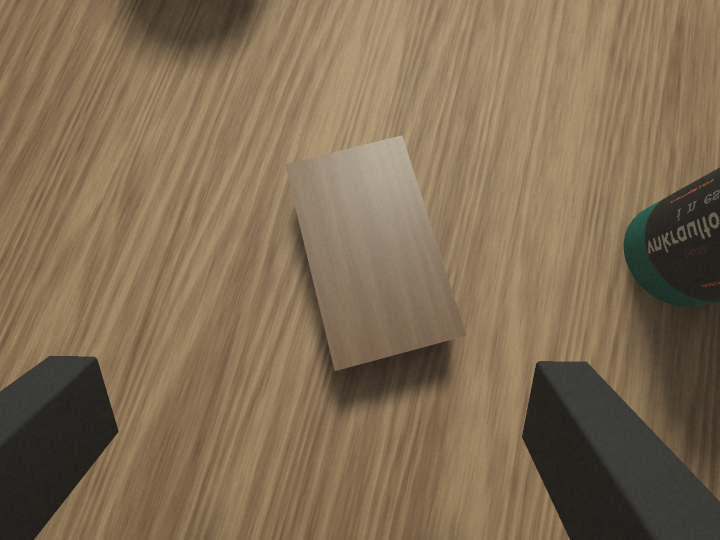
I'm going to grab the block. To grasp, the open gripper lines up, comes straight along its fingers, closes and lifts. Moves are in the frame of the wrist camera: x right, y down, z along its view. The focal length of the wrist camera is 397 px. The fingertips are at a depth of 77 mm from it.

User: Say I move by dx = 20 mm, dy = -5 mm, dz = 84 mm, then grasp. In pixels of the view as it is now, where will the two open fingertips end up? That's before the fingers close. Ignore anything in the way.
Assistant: (288, 319) and (490, 321)

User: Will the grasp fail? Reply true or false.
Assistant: false
